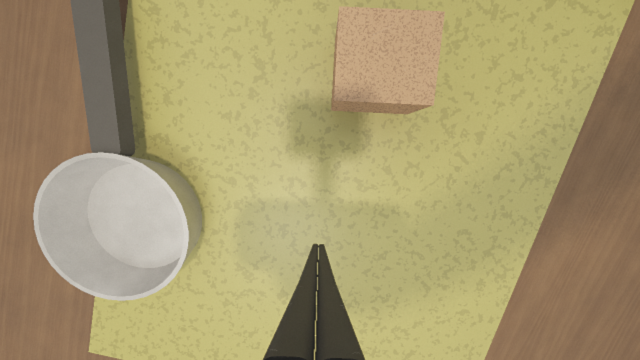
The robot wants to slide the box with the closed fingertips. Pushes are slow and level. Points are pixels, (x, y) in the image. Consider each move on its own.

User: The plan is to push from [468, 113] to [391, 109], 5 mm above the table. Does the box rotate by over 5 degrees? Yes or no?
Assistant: Yes

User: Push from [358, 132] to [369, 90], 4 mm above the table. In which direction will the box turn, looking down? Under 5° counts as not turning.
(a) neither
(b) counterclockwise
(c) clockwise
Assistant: a

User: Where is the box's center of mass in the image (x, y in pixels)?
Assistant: [378, 69]

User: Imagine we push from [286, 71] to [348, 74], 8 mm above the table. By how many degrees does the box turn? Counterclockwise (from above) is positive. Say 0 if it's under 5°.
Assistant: 0

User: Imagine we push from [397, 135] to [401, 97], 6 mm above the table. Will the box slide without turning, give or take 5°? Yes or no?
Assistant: No

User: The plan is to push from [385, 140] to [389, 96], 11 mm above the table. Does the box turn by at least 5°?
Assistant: Yes.
